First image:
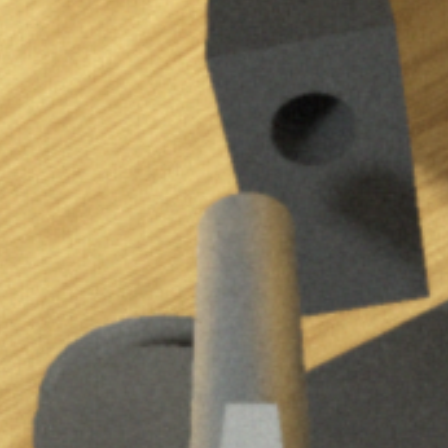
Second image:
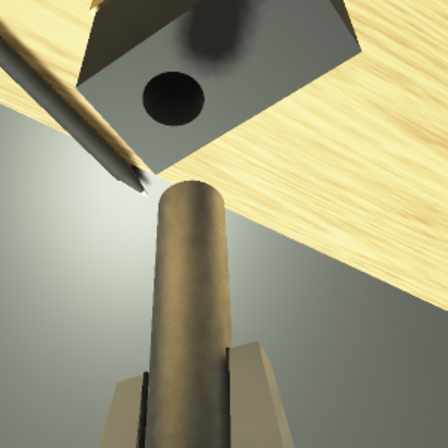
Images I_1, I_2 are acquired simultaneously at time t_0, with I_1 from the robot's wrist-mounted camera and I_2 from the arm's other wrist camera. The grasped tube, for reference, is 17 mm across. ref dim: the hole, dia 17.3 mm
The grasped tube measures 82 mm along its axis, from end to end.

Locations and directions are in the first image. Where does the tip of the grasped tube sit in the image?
x=246, y=231

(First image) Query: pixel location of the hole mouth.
x=313, y=129

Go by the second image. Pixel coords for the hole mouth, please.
x=173, y=99

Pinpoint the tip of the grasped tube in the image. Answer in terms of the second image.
x=191, y=207

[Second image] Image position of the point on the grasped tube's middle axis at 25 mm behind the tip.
x=191, y=273

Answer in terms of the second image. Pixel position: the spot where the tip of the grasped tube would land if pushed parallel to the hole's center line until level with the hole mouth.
x=192, y=138

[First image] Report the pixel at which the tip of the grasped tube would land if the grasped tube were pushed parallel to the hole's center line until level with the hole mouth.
x=244, y=129

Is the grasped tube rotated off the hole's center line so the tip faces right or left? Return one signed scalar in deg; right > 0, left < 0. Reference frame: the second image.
-1

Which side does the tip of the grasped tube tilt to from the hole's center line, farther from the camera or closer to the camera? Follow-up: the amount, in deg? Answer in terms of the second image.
0°

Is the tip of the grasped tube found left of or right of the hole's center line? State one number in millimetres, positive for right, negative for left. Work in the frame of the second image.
6

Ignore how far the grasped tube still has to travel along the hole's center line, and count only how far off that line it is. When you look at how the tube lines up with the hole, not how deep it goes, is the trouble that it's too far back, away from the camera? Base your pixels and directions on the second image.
Yes

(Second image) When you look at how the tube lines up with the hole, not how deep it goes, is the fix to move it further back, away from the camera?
No
